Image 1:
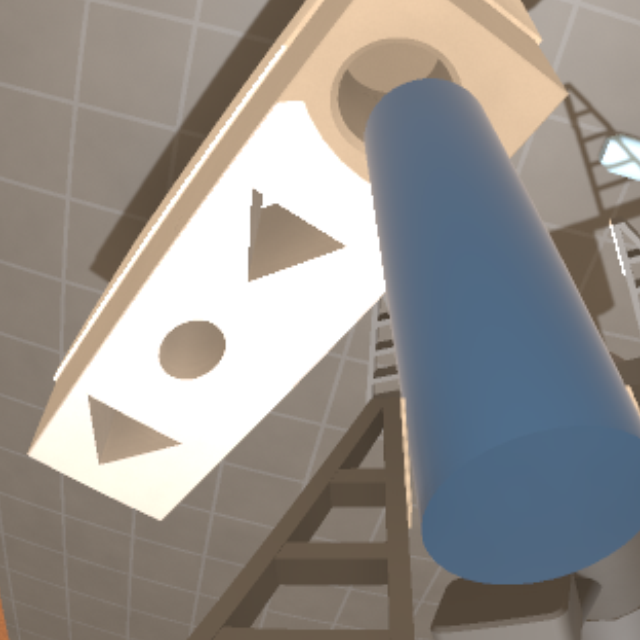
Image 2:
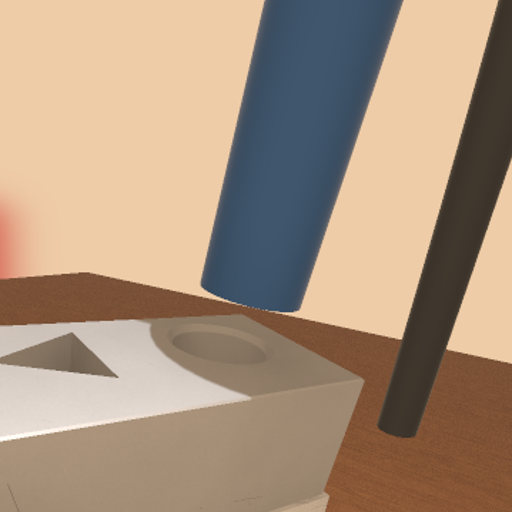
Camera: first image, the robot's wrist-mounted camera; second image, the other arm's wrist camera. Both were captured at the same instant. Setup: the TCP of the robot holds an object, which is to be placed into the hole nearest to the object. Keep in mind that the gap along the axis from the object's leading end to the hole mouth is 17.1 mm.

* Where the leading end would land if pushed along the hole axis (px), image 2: (237, 349)
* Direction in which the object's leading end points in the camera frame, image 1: [-0.07, -0.44, 0.90]
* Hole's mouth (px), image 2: (220, 342)
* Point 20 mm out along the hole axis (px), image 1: (400, 135)
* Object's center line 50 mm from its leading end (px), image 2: (306, 92)

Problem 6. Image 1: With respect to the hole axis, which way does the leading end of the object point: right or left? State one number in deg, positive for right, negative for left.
-3

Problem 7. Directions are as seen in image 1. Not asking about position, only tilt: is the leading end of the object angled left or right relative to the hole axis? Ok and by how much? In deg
Left, 3 deg
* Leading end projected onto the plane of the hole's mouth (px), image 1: (421, 109)

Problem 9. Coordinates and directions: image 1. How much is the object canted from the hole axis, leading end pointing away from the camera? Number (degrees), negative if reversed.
2

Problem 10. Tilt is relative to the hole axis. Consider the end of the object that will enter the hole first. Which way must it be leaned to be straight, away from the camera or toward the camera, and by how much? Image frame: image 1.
Toward the camera, 2°
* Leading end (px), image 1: (427, 138)
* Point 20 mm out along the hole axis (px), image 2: (232, 279)
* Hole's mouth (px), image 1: (396, 101)
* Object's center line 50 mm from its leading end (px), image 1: (463, 248)

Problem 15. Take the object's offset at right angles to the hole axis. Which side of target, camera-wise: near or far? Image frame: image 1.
Far.
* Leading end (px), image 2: (249, 294)

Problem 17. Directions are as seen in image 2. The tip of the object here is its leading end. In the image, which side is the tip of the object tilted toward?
Left

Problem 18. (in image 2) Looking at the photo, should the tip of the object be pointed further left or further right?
It should be pointed further right.

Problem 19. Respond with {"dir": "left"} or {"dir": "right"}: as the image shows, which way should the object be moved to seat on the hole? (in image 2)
{"dir": "left"}

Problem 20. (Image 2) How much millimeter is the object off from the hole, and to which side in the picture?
5.9 mm to the right
